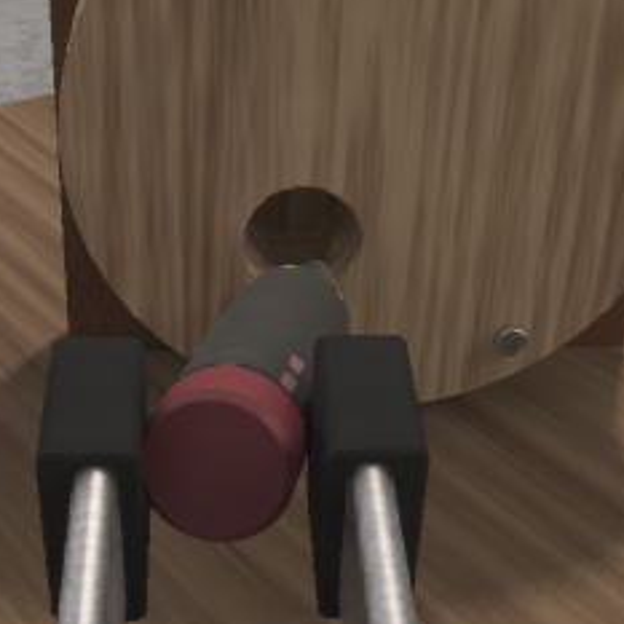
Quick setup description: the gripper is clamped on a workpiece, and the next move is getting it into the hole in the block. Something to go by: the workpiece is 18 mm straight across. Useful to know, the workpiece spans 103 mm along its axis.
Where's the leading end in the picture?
[323, 261]
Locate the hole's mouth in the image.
[301, 241]
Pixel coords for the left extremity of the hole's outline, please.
[245, 251]
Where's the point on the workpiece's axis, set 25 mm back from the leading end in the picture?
[305, 294]
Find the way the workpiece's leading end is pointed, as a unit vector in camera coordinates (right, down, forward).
[0.18, -0.25, 0.95]
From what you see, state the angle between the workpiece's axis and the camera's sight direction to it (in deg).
14
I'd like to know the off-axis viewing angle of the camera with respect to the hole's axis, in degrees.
28
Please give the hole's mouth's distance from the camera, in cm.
24.3 cm
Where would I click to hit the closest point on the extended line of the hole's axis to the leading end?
[301, 242]
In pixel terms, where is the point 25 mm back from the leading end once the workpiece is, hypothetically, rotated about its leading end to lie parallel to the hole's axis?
[337, 331]
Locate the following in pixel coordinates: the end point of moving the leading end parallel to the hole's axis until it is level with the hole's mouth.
[323, 259]
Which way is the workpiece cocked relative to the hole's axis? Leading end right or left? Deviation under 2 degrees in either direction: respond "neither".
right
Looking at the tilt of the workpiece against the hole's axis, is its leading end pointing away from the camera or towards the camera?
away
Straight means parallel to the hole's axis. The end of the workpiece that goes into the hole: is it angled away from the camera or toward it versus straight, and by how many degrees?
Away from the camera, 17°
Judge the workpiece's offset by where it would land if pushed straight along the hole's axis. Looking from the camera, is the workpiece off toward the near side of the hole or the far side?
Far side
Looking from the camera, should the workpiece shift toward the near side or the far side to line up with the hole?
Near side
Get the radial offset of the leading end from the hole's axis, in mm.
6
